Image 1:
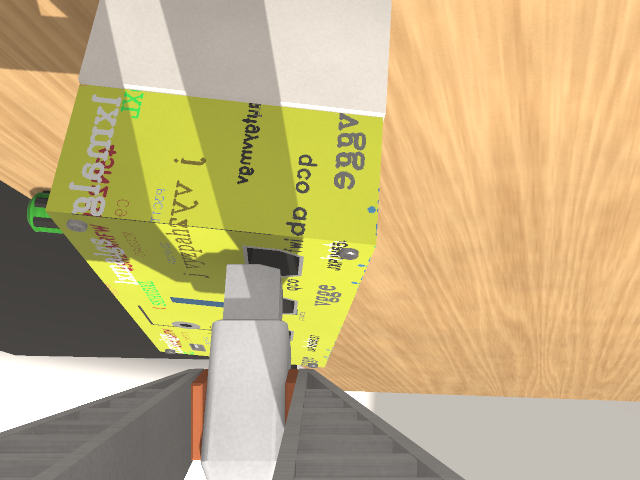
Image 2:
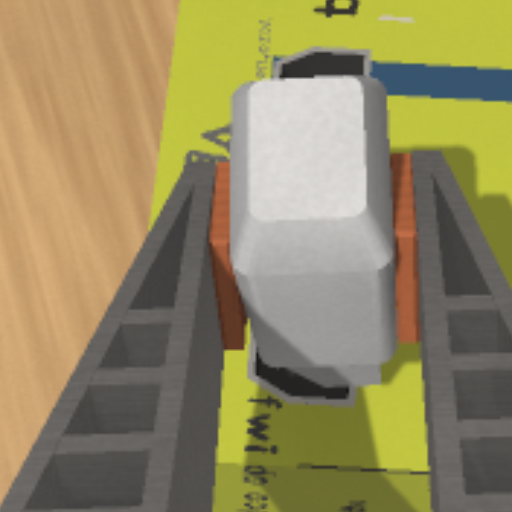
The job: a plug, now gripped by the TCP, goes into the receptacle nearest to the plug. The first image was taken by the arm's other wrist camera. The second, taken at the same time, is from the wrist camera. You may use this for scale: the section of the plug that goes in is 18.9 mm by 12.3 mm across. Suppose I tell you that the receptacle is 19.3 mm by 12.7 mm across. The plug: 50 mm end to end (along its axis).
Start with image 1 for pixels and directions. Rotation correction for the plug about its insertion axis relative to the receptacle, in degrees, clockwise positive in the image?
+4
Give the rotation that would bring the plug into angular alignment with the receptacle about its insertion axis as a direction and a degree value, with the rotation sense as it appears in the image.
clockwise 4 deg
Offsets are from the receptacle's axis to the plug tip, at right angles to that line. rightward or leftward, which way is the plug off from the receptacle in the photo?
leftward
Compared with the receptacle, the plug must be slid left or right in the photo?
Right
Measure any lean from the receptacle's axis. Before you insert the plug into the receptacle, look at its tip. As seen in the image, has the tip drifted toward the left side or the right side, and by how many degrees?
The left side, 4 degrees
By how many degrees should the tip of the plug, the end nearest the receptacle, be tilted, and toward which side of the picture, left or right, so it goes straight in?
4° to the right
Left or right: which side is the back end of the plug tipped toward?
Right
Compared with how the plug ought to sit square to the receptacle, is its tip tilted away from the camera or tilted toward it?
Away from the camera
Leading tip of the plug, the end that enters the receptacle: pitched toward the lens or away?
Away
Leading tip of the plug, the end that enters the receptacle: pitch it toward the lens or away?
Toward the lens
